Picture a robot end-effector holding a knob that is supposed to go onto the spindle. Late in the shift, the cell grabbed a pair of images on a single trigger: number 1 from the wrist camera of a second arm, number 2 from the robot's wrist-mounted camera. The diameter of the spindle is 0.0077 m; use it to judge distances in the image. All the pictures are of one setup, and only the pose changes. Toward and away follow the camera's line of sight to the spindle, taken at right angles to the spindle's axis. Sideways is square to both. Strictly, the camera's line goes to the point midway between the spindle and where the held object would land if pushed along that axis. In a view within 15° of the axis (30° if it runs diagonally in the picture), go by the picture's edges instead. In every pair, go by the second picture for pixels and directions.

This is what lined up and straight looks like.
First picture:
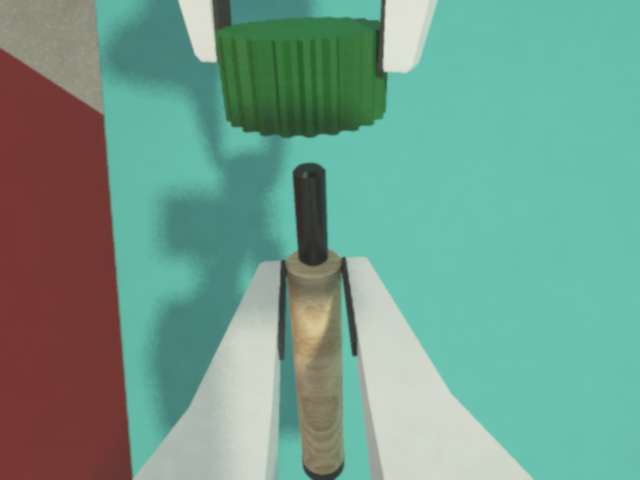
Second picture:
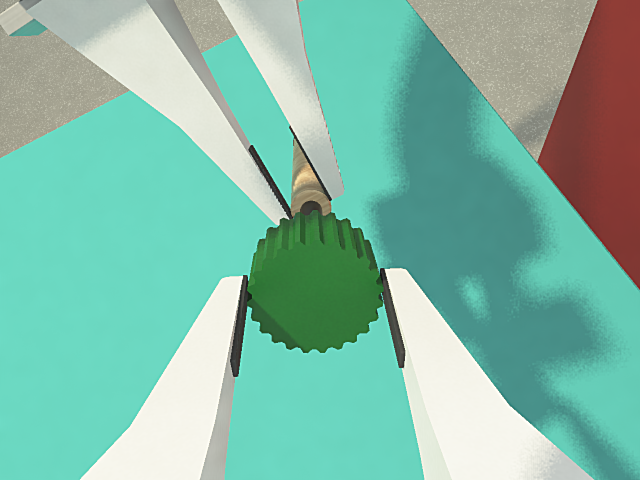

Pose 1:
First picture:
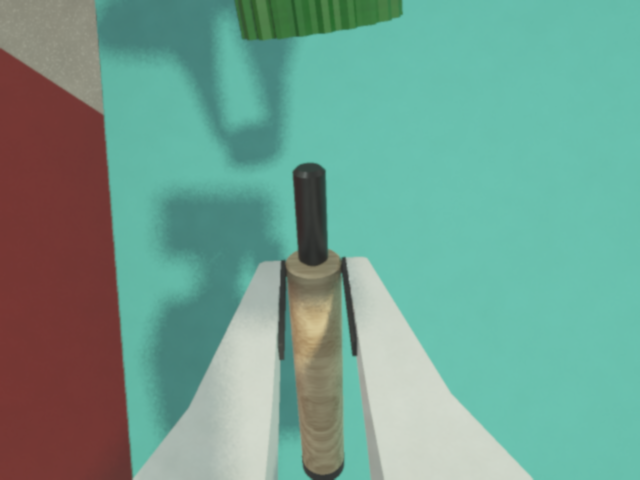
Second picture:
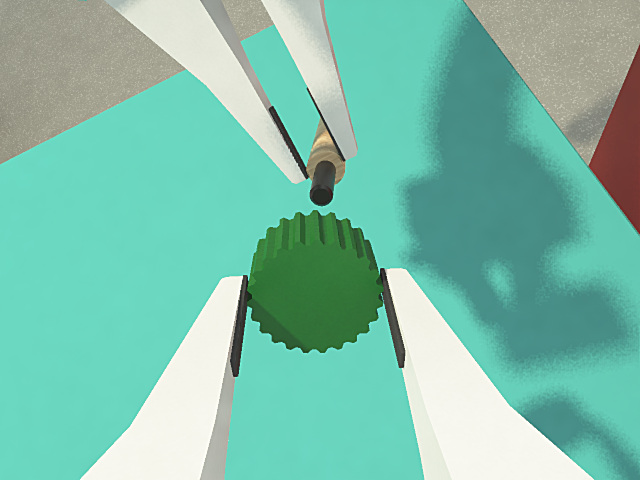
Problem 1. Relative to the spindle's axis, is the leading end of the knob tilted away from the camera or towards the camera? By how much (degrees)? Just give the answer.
1° away
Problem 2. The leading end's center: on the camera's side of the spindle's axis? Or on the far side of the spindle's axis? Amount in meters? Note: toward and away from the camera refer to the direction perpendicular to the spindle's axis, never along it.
0.0085 m to the far side

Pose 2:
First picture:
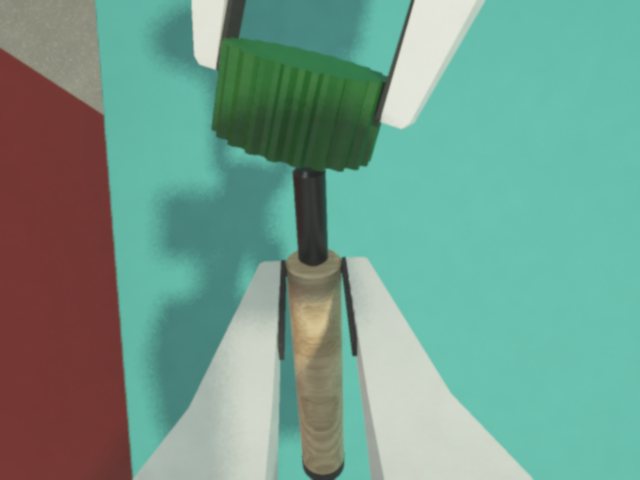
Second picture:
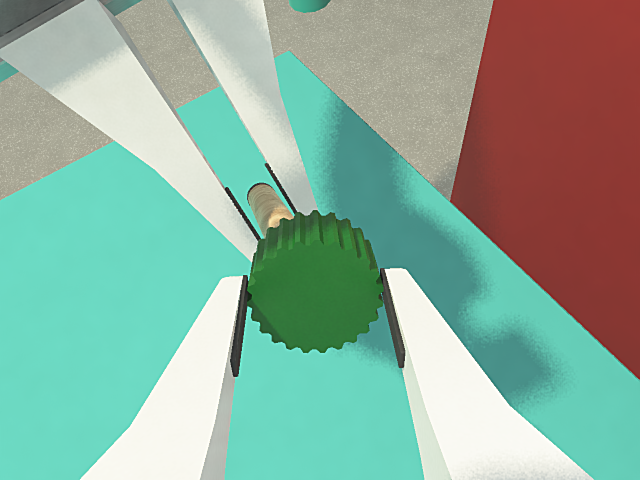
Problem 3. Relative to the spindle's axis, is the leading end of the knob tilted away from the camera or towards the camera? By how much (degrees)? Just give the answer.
4° towards
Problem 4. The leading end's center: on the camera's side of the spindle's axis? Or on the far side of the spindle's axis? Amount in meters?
0.0044 m to the camera's side
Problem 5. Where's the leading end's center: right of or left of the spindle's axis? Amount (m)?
0.0031 m right

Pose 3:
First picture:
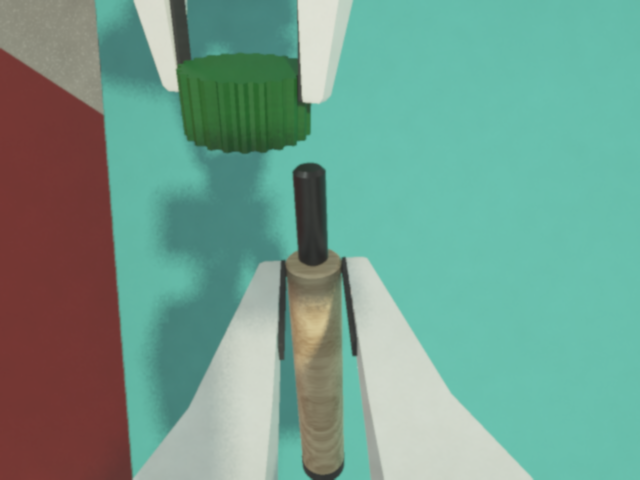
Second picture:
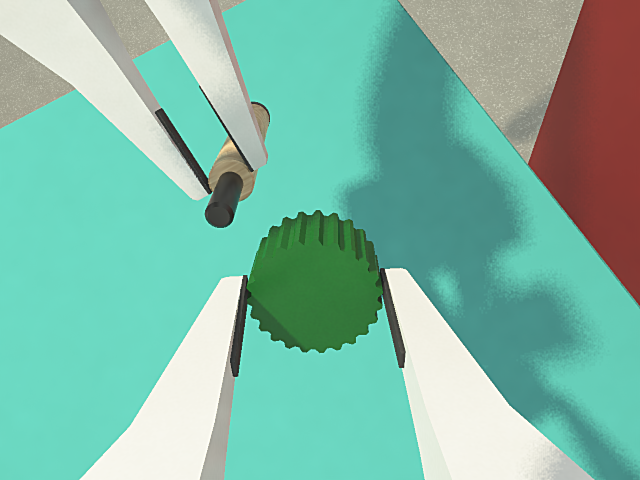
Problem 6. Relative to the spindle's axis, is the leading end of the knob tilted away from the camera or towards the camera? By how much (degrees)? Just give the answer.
1° towards
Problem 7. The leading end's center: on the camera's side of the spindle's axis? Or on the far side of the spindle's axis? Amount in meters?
0.0105 m to the far side
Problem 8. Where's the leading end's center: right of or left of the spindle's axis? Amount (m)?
0.0275 m right
